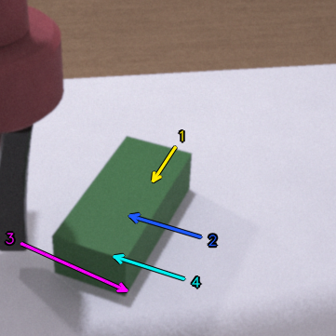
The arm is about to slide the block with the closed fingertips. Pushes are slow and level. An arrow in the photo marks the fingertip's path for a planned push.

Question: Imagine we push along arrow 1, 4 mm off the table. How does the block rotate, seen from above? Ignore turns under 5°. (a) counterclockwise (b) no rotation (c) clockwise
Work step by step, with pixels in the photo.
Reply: The push goes from (175, 147) to (153, 180).
In the photo, it goes mostly down.
The center of mass is at (126, 210). Projected to the push's height, it's at (126, 223).
The push's line passes through the center of mass.
Pushing down, through the center of mass, slides it with almost no turn.
Answer: b
